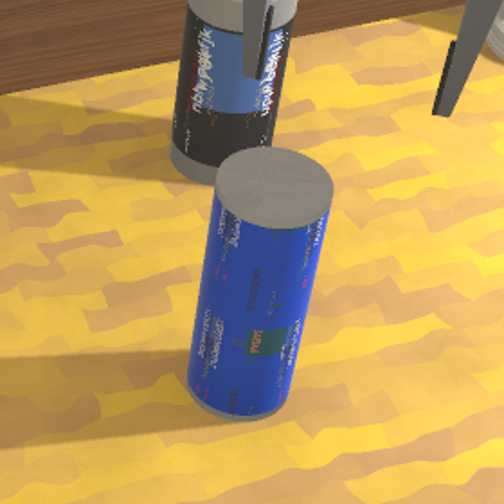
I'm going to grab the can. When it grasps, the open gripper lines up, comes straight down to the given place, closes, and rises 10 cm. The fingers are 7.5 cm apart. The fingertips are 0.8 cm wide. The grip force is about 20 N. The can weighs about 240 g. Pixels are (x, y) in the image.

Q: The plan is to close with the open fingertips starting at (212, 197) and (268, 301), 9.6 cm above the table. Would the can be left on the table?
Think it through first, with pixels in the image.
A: Way in: clear.
The fingers overlap it by 3.8 cm from their tips.
Width at the pads: 4.9 cm
Once gripped, the pads press on it about 20° from head-on.
Weight: about 240 g
Center of mass: (254, 289), 1.2 cm horizontally from the middle of where it's gripped
The pads can hold that.
Answer: No.
